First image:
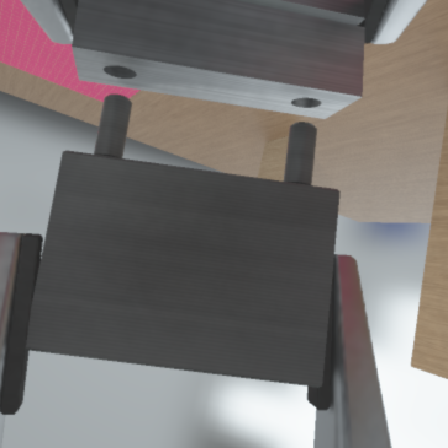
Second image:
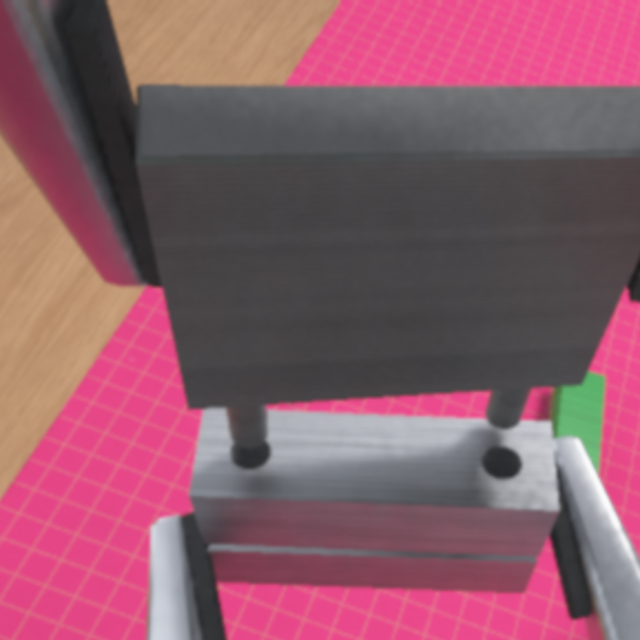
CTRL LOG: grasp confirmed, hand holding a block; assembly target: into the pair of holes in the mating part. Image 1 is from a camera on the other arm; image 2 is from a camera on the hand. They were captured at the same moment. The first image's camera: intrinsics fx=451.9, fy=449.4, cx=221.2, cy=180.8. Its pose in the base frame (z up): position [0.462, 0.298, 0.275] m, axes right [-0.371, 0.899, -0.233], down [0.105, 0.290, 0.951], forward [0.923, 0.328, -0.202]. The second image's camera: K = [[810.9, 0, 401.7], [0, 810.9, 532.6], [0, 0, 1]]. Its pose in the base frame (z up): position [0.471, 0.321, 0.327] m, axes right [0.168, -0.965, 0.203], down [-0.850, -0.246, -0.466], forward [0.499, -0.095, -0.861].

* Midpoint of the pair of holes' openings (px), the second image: (376,457)
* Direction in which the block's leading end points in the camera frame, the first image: [0.13, -0.98, 0.17]
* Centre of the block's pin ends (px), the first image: (212,111)
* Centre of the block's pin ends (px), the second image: (378,426)

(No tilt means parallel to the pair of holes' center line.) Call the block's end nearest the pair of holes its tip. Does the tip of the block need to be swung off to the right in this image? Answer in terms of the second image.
Yes.

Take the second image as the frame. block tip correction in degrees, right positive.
3
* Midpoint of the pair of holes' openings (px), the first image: (217,88)
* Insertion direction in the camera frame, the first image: [0.09, -0.98, 0.15]
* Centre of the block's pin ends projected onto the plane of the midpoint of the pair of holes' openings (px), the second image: (378,441)

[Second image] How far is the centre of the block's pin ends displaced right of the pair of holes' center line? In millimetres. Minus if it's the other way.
0
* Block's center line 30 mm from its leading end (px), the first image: (184,299)

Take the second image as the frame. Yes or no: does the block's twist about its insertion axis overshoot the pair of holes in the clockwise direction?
No
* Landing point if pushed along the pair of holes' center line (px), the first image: (213,92)
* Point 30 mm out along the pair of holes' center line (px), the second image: (383,261)
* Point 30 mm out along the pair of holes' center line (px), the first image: (199,281)

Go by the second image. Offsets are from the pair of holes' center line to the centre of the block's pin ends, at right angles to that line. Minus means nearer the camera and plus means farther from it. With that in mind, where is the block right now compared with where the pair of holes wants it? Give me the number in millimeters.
+2 mm

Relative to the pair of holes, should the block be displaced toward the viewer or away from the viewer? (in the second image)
Toward the viewer

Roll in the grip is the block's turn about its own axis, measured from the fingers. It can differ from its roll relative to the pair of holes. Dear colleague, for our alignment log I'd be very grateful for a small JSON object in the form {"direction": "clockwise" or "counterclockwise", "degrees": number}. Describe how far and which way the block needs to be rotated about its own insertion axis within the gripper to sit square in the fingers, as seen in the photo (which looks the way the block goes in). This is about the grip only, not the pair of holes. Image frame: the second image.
{"direction": "clockwise", "degrees": 10}
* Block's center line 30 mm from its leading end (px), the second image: (404,215)
